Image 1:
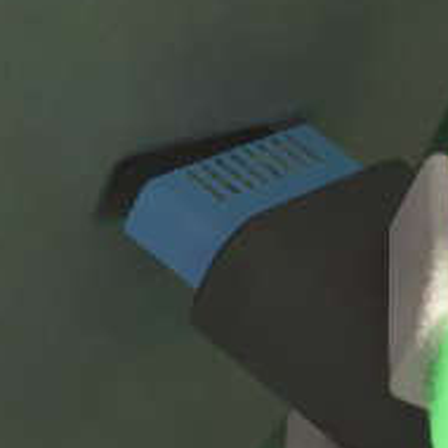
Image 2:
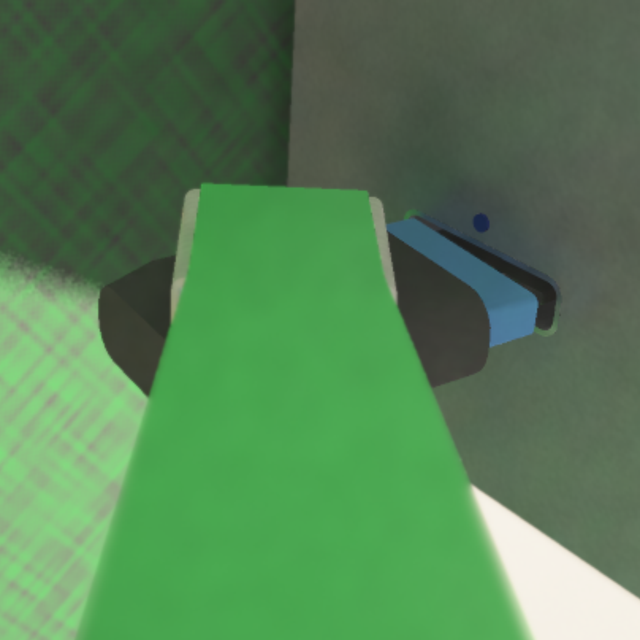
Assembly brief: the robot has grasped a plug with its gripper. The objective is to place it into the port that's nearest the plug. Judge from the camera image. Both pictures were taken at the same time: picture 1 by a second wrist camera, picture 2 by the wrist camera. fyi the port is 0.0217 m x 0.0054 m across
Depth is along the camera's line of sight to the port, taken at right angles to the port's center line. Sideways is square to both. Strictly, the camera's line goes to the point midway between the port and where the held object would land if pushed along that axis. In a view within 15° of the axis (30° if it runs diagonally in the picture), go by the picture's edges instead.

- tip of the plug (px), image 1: (218, 173)
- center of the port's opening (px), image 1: (209, 164)
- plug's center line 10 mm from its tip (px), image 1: (325, 256)
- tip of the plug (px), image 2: (470, 273)
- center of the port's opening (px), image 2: (477, 270)
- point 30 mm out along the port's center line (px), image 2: (249, 352)
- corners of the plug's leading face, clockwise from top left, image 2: (411, 214), (541, 296), (534, 337), (407, 252)
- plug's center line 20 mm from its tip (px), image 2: (311, 317)
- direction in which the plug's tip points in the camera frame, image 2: [0.84, -0.22, 0.49]
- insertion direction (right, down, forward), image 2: [0.79, -0.26, 0.56]
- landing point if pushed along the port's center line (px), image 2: (477, 270)
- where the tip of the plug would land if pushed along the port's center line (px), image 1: (208, 164)
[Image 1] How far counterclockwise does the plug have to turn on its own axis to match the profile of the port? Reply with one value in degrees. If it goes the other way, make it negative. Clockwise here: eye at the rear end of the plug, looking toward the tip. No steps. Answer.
1.1
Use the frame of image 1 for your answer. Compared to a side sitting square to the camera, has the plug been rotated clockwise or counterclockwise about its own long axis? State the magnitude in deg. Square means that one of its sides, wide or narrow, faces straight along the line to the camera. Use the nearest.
30.4° counterclockwise
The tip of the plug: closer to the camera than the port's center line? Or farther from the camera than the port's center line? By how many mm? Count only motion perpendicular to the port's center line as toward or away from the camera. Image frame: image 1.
0.1 mm closer
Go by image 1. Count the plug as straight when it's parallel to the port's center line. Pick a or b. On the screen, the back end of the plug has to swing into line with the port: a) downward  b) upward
a
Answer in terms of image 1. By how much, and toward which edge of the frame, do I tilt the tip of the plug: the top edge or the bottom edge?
2.9° toward the top edge
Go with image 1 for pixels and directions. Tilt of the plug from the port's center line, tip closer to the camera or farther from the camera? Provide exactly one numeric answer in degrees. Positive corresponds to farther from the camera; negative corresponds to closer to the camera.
-4.7
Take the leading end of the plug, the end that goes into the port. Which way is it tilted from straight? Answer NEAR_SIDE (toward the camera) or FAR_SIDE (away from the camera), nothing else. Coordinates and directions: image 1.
NEAR_SIDE
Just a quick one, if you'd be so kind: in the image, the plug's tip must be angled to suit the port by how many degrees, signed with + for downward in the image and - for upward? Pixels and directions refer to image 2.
-3.3°
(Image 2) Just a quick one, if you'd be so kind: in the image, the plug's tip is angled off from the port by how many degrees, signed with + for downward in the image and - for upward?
+3.3°
